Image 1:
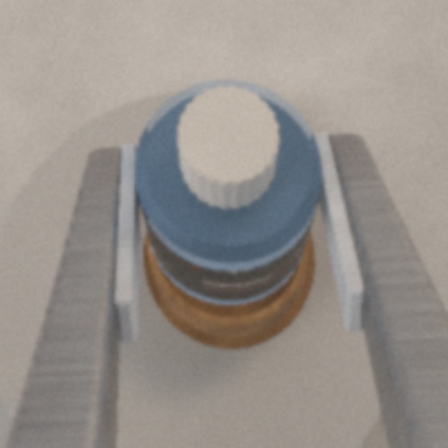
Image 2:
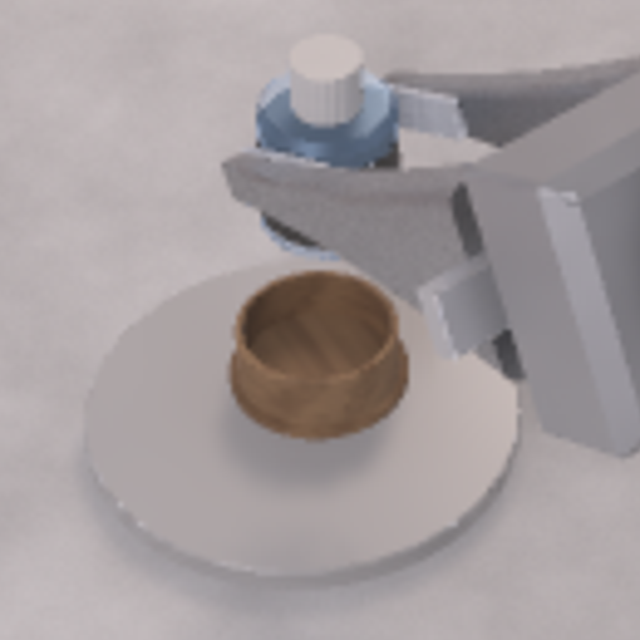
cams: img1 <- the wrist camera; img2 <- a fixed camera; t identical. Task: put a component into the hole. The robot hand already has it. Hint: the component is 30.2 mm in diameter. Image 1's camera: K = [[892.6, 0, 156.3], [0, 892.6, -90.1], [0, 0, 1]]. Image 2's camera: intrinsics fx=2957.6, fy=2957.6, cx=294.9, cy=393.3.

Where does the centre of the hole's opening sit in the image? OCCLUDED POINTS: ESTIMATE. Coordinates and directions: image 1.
(228, 237)
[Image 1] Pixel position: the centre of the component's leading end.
(227, 221)
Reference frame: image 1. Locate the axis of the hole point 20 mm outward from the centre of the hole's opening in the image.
(227, 209)
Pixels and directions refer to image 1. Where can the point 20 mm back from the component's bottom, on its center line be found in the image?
(227, 186)
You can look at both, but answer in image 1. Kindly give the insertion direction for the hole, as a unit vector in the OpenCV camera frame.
[0.07, 0.59, 0.81]
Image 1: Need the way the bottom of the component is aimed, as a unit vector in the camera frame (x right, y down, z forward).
[0.06, 0.58, 0.81]
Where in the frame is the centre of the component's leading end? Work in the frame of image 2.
(330, 218)
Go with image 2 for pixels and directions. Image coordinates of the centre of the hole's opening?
(316, 325)
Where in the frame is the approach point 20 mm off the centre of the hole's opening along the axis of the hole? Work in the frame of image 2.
(312, 260)
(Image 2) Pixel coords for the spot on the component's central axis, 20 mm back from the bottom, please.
(328, 148)
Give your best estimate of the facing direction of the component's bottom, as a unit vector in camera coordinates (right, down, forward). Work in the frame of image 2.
[0.03, 0.70, 0.71]
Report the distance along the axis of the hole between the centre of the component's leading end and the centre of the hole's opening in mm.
38.3 mm
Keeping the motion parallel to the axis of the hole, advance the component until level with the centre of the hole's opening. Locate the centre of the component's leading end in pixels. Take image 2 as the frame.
(336, 345)
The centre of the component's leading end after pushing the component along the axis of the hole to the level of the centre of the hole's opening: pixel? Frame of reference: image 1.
(228, 274)
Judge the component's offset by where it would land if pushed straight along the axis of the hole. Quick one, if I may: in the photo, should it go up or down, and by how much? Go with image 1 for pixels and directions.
Up, 8.0 mm
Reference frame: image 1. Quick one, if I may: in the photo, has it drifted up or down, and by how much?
Down, 8.0 mm
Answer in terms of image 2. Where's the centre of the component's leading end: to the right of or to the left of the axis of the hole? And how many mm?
4.2 mm right
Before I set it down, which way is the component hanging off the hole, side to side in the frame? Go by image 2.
Right
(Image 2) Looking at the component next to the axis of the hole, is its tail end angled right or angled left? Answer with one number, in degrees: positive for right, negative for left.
1
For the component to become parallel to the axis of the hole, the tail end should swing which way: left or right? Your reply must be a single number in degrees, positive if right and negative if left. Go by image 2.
-1
